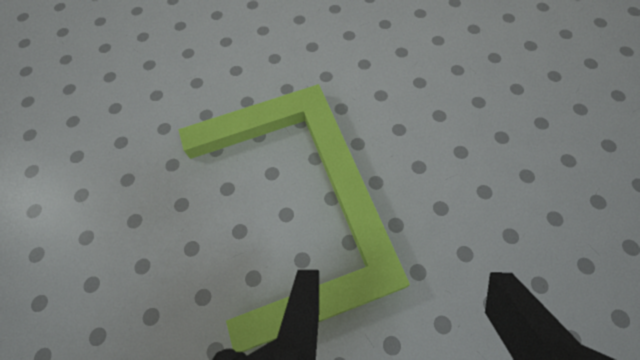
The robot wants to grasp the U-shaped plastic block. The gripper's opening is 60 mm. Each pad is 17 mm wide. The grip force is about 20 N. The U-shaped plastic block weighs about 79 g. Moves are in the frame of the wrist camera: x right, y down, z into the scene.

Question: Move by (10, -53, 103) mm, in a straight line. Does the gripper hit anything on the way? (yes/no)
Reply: no

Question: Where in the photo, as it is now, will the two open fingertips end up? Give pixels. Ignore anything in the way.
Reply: (335, 160) and (431, 160)
